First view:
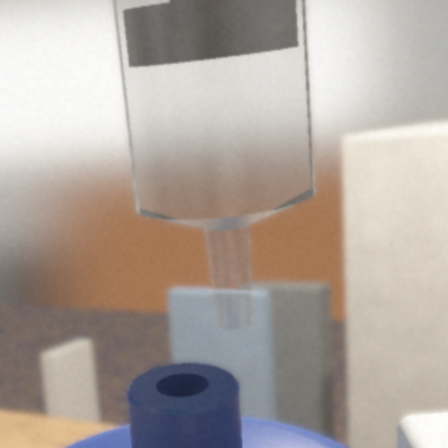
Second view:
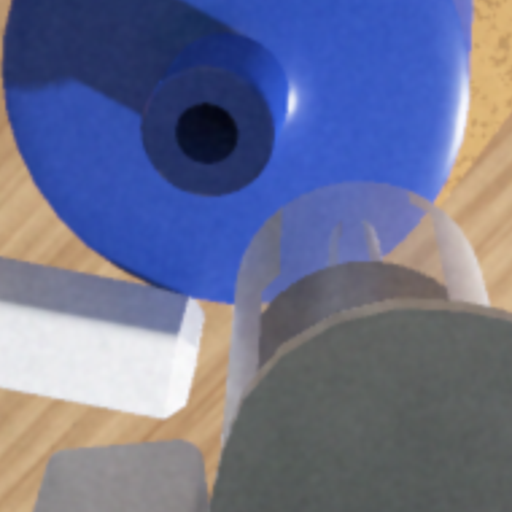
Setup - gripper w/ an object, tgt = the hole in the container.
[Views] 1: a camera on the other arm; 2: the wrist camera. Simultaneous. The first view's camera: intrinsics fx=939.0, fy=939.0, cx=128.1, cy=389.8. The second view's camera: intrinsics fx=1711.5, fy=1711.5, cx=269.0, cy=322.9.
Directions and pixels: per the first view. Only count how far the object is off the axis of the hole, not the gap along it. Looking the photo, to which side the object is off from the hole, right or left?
Right
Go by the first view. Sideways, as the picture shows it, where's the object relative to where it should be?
Too far right
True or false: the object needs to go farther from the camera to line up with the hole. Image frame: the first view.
False
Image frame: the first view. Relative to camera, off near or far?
Far
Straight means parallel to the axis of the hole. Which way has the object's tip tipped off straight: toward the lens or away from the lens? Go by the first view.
Toward the lens, by 6°.
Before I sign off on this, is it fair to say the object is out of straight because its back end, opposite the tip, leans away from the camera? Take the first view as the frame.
Yes
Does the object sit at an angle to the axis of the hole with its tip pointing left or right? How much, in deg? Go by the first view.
2 degrees right
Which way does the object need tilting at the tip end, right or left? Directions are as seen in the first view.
Left
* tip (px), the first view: (234, 323)
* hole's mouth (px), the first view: (182, 384)
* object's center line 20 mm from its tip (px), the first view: (221, 161)
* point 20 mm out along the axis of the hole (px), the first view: (169, 208)
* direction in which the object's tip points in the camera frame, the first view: [0.12, 0.93, 0.35]
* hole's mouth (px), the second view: (206, 133)
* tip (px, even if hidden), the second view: (353, 239)
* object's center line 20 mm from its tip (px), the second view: (360, 319)
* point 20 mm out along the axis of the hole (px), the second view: (169, 203)
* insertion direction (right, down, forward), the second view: [0.12, -0.39, 0.91]
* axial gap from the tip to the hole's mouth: 0.4 mm
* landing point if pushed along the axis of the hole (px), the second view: (353, 238)
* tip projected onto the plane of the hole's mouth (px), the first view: (235, 326)
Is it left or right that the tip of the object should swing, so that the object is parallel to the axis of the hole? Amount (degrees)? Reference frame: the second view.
5 degrees right
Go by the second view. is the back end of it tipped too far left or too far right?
right
